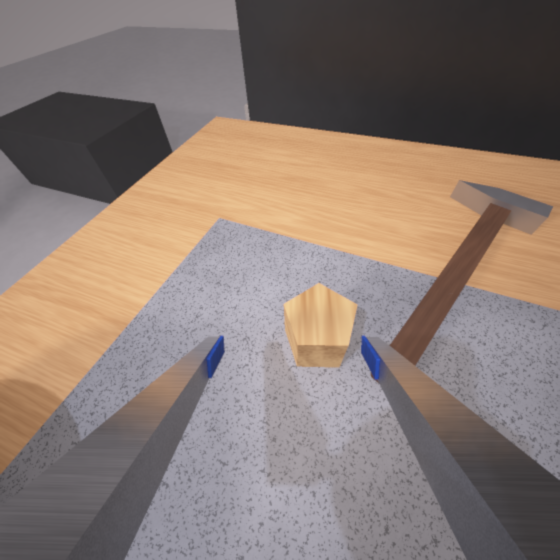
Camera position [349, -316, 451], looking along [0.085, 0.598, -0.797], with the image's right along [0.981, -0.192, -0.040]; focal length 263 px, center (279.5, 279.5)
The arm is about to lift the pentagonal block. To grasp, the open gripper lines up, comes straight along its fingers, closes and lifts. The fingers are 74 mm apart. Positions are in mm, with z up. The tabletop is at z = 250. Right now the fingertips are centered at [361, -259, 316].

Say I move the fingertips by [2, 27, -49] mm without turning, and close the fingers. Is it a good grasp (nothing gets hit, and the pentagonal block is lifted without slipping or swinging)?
No
